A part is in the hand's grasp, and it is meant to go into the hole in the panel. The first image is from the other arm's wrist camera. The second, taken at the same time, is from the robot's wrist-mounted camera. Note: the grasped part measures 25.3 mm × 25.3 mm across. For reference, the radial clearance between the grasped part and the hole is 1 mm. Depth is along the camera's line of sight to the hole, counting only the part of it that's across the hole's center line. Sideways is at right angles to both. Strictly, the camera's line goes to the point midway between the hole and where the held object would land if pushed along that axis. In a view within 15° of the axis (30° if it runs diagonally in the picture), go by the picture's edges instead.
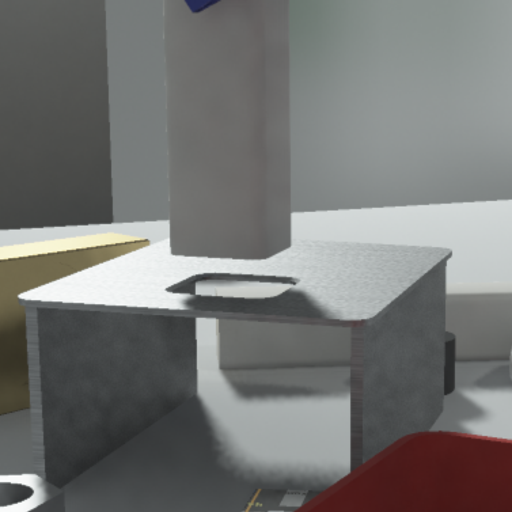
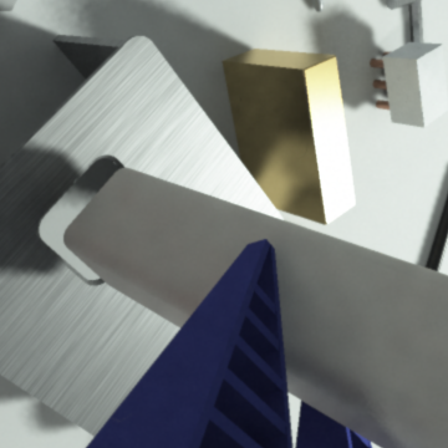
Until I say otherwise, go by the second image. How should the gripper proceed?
It's lined up and straight, so push it straight in.
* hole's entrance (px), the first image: [234, 284]
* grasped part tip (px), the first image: [232, 249]
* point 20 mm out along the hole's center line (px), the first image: [233, 207]
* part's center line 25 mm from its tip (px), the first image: [230, 151]
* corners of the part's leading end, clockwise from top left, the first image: [165, 255], [203, 239], [295, 244], [263, 260]
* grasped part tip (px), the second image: [121, 227]
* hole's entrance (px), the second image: [102, 220]
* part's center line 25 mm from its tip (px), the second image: [177, 253]
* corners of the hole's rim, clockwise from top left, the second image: [105, 151], [160, 211], [98, 289], [32, 231]
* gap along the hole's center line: 9 mm
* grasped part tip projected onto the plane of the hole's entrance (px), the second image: [103, 219]
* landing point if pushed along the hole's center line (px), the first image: [232, 284]
